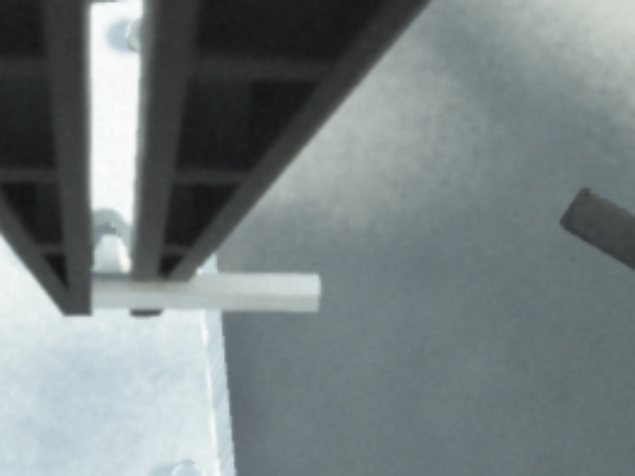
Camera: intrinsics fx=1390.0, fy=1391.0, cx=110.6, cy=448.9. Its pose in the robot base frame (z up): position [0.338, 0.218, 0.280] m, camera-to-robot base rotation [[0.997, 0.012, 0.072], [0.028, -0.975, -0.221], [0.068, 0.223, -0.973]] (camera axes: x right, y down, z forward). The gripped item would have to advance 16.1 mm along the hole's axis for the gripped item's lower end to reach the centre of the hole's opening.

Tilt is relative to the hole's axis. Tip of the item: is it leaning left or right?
Right.

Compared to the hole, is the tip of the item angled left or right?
Right.

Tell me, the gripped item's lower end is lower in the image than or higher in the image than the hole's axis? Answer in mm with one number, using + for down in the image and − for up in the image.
0.0

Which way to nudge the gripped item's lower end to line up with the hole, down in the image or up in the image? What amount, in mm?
0.0 mm

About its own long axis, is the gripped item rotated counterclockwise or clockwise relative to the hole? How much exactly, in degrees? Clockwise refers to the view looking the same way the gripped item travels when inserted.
clockwise, 7°

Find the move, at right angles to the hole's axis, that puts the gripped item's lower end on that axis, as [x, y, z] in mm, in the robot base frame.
[0.1, 0.0, 0.0]

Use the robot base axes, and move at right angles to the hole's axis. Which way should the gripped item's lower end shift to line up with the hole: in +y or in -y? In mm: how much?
0.0 mm

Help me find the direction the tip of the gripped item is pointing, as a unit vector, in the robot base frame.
[0.06, -0.01, -1.00]

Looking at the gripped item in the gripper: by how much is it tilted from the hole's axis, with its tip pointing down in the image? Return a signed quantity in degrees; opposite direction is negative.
1
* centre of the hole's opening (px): (103,240)
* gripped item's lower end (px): (110,248)
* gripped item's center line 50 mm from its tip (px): (111,280)
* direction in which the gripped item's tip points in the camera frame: [0.00, -0.21, 0.98]
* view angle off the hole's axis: 6°
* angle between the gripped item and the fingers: 25°
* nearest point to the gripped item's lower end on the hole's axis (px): (110,248)
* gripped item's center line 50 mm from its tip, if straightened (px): (140,285)
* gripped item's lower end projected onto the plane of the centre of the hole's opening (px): (103,240)
